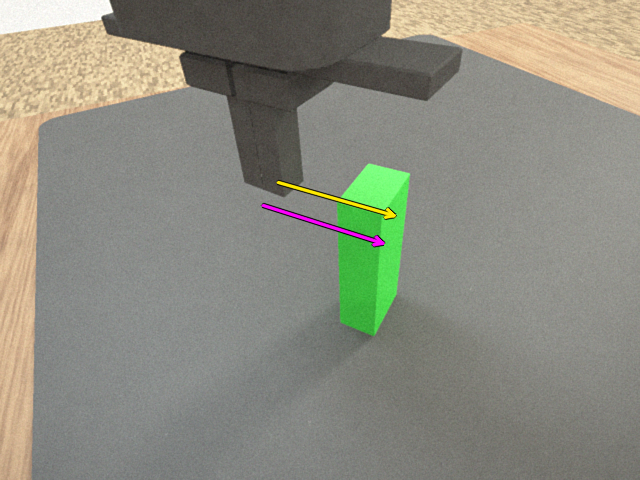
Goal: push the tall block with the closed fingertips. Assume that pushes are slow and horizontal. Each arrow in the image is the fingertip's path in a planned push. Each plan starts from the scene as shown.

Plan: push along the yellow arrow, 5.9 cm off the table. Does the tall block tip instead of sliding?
Yes.

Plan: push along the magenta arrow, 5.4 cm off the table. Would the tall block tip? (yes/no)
yes
